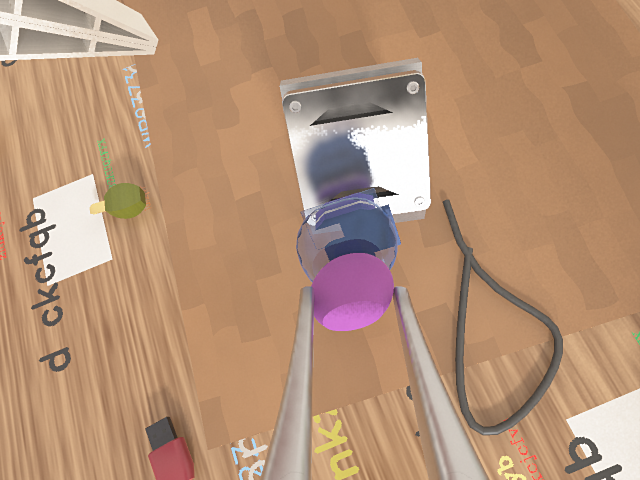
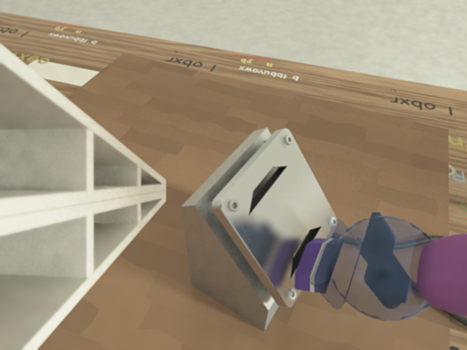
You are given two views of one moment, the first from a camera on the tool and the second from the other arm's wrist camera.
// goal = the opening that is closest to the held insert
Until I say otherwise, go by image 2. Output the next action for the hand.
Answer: Turn the held insert 10° clockwise, as seen from its rear end. Shift the held insert 6.4 mm up in the image and 6.0 mm farther from the camera. Then guide it straight in.
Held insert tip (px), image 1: x=342, y=200
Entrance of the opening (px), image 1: x=360, y=194
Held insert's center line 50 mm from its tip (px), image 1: x=348, y=261
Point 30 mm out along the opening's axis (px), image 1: x=366, y=226
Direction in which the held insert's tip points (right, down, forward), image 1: [0.00, -0.52, 0.85]
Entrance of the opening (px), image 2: x=304, y=246
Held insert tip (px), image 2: x=302, y=260
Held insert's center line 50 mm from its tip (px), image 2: x=413, y=268
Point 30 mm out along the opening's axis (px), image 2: x=361, y=249
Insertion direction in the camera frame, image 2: [-0.67, 0.11, 0.73]
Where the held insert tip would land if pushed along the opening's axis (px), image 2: x=296, y=259
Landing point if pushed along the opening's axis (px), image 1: x=342, y=197
